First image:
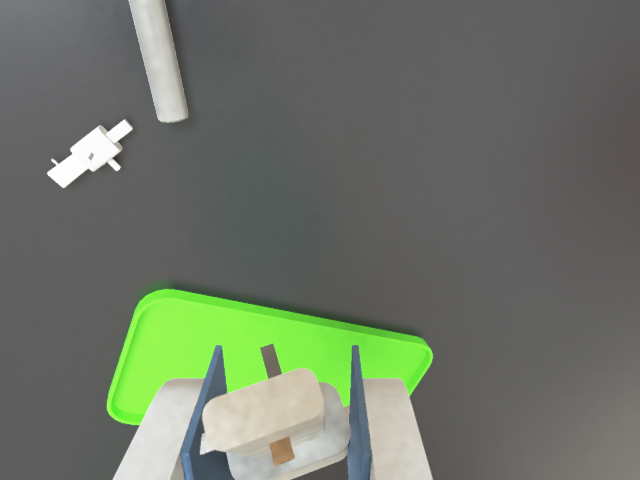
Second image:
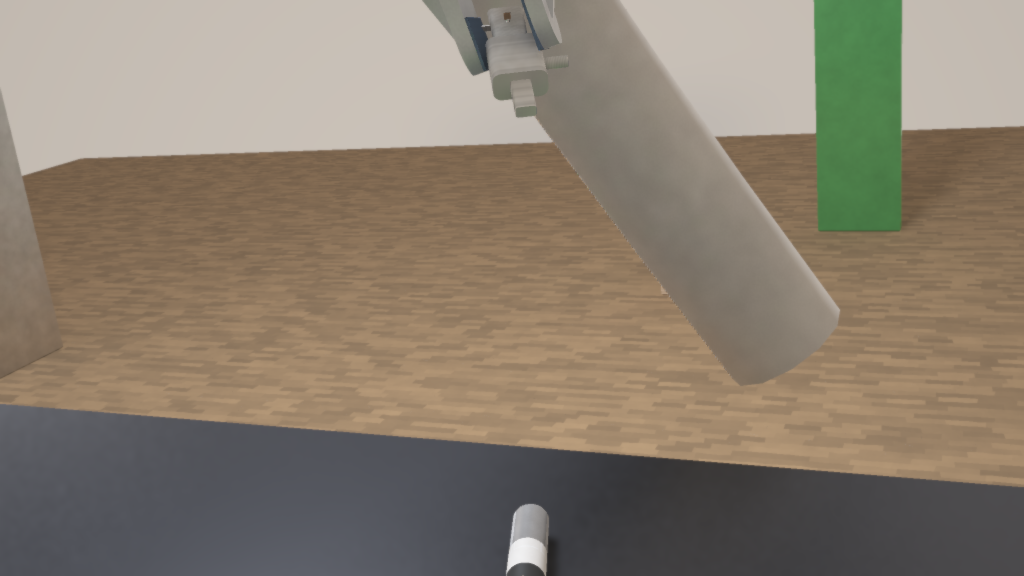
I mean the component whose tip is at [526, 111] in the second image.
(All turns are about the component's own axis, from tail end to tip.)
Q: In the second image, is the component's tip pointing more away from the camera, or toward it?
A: toward

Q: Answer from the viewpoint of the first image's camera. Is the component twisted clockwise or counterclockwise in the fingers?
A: counterclockwise
